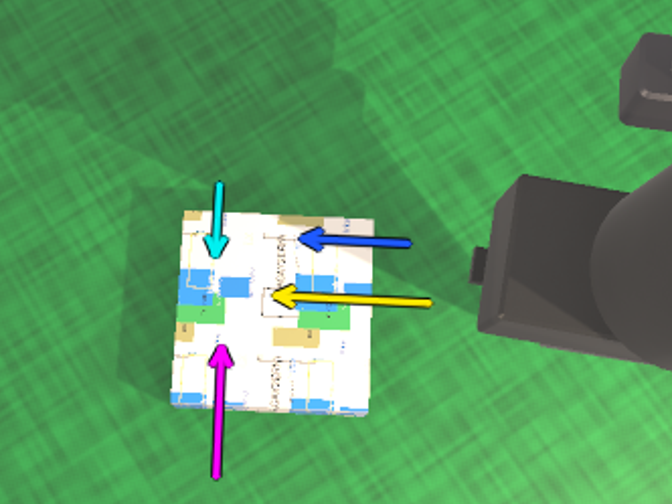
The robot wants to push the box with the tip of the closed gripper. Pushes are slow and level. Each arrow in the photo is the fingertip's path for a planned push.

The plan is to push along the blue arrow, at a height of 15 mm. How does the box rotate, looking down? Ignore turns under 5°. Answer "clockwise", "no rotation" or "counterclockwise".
counterclockwise

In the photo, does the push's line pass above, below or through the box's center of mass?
Above it

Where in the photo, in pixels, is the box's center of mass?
[273, 313]

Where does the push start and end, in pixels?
From [408, 243] to [303, 238]
